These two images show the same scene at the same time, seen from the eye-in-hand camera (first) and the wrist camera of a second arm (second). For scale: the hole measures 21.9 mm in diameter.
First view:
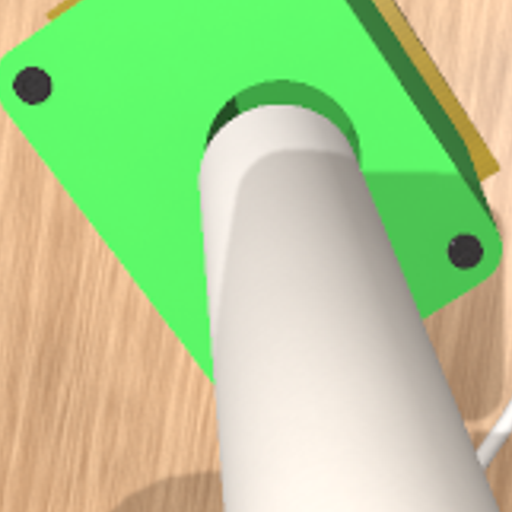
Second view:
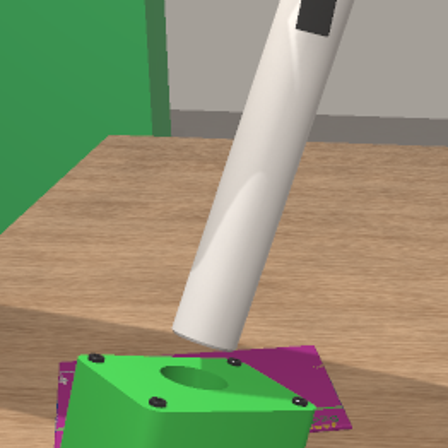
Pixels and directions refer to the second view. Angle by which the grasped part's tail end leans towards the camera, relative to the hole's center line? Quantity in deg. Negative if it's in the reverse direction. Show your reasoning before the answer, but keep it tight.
If it were straight, the grasped part would be seen about 76° from end-on
It's seen about 83° from end-on
Its tail end leans 83 - 76 = 7° farther from the camera, so its tip points closer to the camera
=> -7
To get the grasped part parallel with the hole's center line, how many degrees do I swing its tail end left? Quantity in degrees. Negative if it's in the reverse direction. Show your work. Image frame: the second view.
Tip at x=203, y=341
50 mm back along its center line: x=254, y=188
If it were straight, that would be at x=239, y=183
The difference has a component of 16.2 px right
At about 3.33 px/mm, that's 16.2 / 3.33 = 4.9 mm
Its tail end leans asin(4.9 / 50) = 6° that way, so its tip points left
=> 6
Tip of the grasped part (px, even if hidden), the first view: x=279, y=179
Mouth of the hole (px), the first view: x=283, y=157
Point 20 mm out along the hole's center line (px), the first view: x=275, y=191
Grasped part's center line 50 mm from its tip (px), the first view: x=318, y=345
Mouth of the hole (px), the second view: x=194, y=377
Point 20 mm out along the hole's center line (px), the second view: x=207, y=317
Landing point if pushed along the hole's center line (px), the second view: x=194, y=377
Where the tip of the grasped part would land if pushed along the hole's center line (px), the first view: x=283, y=159
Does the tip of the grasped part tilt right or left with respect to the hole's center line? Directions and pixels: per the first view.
Left
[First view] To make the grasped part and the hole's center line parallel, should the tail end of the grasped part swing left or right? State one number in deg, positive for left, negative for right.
7
